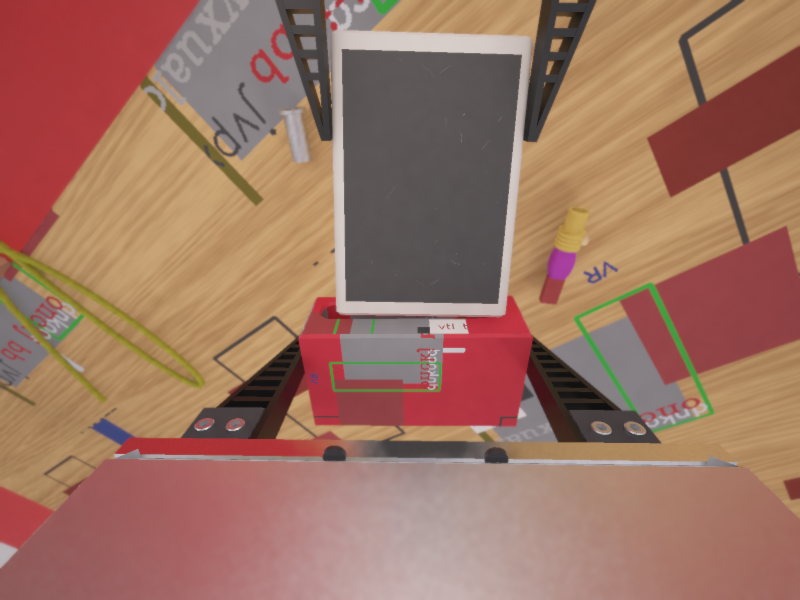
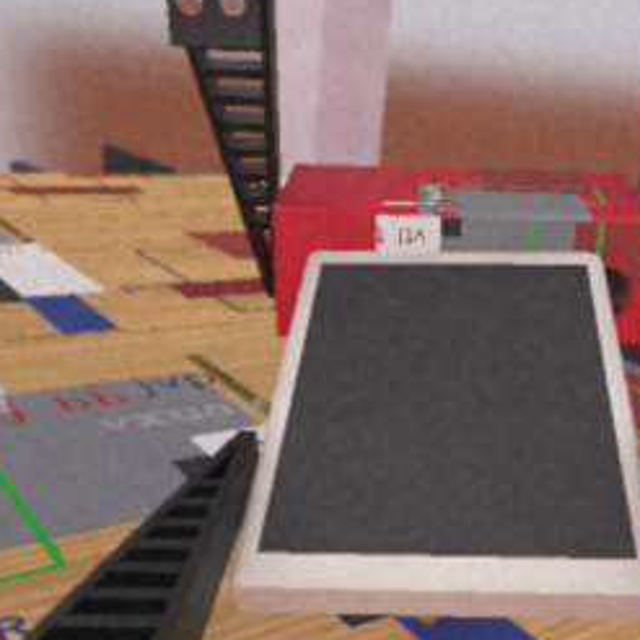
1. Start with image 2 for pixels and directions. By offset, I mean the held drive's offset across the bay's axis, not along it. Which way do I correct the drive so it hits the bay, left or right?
right
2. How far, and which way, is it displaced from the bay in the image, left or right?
3.8 mm left
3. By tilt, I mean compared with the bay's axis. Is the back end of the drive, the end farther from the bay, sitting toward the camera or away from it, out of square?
Away from it
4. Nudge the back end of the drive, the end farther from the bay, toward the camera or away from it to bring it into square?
Toward the camera
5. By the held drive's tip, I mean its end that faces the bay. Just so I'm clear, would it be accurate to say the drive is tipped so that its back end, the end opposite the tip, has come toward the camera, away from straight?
No
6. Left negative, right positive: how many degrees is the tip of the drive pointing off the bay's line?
5°
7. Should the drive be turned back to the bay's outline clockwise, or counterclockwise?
clockwise
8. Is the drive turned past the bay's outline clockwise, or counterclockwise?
counterclockwise
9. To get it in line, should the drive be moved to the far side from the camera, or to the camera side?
To the far side from the camera, 7.4 mm.
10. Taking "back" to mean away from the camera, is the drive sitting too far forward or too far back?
too far forward
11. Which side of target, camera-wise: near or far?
Near.
